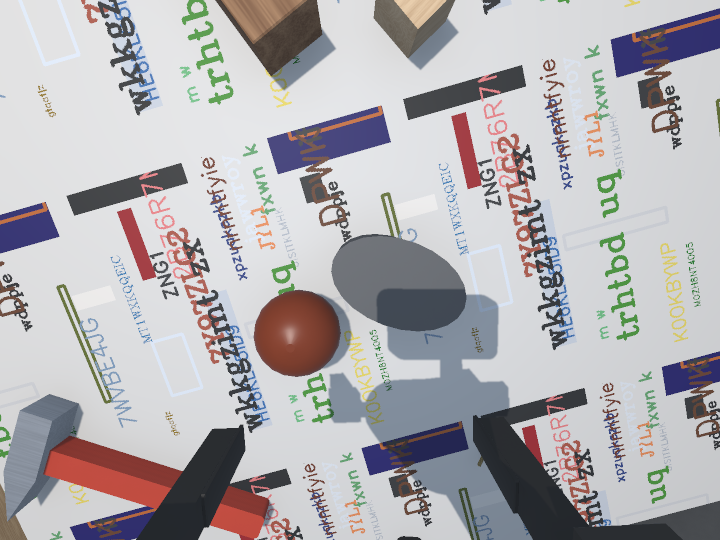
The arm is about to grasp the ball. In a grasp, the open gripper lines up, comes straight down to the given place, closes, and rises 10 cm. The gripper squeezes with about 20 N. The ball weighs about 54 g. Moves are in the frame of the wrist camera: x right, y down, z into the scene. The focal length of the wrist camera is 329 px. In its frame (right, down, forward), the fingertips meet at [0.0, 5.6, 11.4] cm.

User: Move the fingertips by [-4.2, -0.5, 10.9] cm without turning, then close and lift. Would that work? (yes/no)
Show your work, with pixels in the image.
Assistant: Open fingertips: [239, 347] and [355, 343]
Their height above the table: 2.3 cm
Way in: clear.
The fingers overlap it by 3.2 cm from their tips.
Width at the pads: 5.3 cm
Once gripped, the pads press on it about 10° from head-on.
Weight: about 54 g
Center of mass: [298, 332], 1.1 cm horizontally from the middle of where it's gripped
The pads can hold that.
Answer: yes
